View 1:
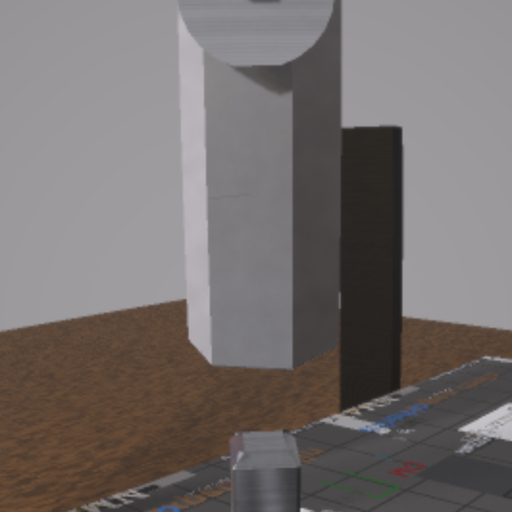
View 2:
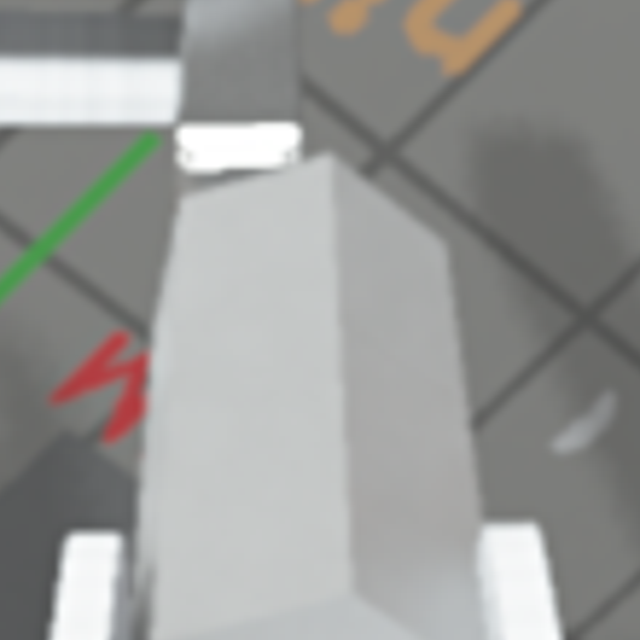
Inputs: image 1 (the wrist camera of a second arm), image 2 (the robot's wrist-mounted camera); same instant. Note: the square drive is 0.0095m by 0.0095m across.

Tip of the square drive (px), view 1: (264, 440)
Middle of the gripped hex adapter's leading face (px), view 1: (262, 344)
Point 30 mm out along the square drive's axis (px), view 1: (262, 229)
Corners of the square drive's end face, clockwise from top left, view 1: (235, 429), (289, 427), (294, 452), (237, 454)
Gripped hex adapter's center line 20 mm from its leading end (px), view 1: (260, 202)
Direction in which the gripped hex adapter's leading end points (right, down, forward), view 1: [0.01, 0.94, 0.35]
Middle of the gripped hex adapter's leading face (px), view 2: (298, 285)
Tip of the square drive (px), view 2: (239, 199)
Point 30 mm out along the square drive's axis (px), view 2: (234, 416)
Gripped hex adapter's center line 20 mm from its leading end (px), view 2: (301, 442)
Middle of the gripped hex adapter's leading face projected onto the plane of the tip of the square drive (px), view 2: (296, 200)
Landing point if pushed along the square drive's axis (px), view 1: (263, 427)
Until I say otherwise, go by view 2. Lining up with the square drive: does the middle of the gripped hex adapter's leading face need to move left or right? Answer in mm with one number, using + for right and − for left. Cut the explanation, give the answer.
-4
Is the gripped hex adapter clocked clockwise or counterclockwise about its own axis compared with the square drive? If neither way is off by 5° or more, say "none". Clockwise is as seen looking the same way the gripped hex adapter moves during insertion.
Clockwise
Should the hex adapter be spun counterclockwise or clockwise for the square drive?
Counterclockwise
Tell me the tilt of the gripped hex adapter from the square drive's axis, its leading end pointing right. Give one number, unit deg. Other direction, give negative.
0
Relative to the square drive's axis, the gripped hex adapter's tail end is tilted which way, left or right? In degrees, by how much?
0°
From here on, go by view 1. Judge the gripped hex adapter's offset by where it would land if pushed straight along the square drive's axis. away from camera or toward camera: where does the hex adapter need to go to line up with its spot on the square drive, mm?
toward camera, 4 mm
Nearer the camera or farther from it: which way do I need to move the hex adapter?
Nearer the camera.
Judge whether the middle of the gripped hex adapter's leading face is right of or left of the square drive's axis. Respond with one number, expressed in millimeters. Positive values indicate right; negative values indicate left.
0
